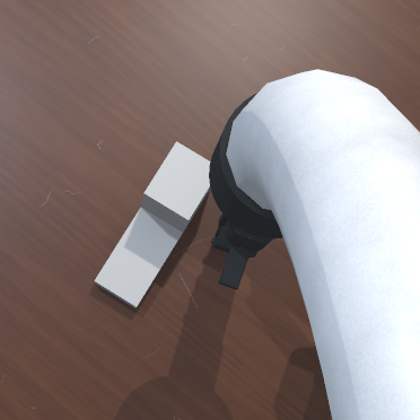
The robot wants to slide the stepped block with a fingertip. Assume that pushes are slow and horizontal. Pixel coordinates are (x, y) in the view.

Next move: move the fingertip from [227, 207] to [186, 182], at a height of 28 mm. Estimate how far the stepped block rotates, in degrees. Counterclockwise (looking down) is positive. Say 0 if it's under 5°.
24
